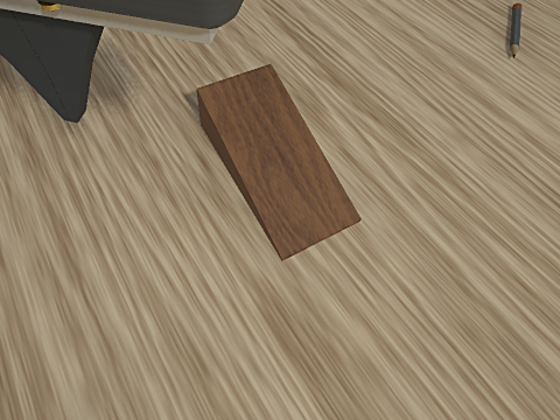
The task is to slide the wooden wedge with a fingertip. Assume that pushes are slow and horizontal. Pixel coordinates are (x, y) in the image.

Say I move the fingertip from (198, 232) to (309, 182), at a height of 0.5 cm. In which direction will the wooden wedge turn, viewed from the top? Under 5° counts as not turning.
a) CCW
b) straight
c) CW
a
